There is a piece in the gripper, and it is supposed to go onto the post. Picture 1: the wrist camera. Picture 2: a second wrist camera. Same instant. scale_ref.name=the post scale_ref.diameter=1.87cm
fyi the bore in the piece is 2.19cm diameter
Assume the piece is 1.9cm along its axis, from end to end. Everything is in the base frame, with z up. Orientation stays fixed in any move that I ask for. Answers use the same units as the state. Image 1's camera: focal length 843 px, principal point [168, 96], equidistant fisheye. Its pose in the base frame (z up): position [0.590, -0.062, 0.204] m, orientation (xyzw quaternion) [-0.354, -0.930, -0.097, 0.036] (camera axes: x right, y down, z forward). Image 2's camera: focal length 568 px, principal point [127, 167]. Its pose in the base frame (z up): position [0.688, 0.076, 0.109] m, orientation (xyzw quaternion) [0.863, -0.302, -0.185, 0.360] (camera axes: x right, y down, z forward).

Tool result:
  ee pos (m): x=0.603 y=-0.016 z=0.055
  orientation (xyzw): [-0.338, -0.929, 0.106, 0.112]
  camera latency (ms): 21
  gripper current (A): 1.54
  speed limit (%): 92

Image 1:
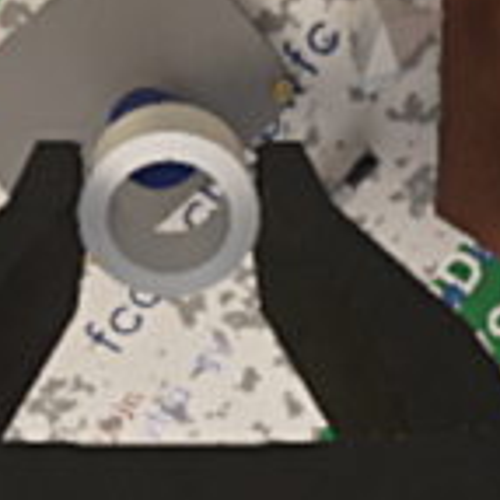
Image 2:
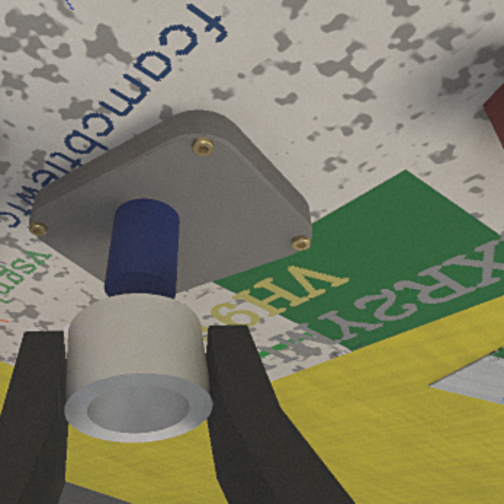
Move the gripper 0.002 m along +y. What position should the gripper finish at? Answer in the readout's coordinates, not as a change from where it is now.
x=0.603 y=-0.014 z=0.055

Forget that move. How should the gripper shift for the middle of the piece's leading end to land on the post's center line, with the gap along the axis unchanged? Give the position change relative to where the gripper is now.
x=-0.002 y=-0.003 z=0.000
